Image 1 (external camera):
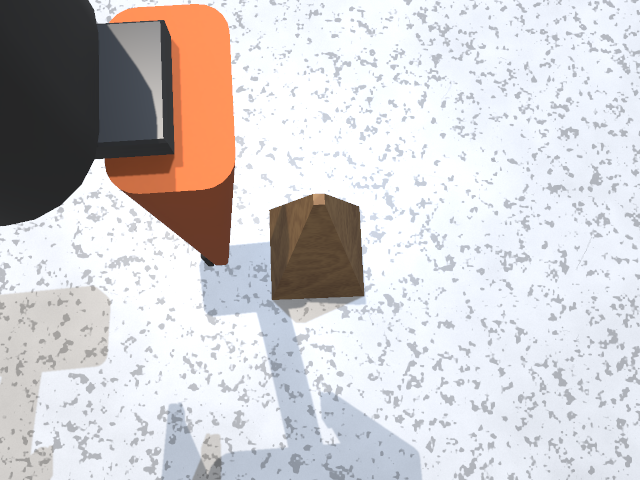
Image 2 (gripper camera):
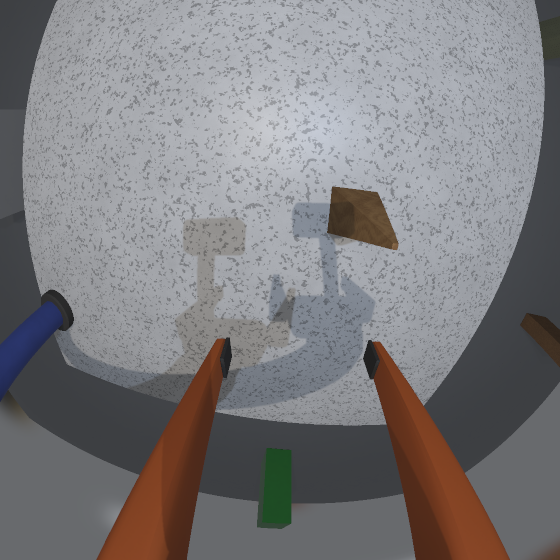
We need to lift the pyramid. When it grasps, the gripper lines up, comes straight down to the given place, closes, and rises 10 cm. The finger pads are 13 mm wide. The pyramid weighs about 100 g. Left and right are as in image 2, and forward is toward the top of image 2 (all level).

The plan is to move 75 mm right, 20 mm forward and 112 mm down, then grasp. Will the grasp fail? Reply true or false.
false

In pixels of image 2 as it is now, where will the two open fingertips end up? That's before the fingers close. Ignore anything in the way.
[339, 242] and [409, 247]
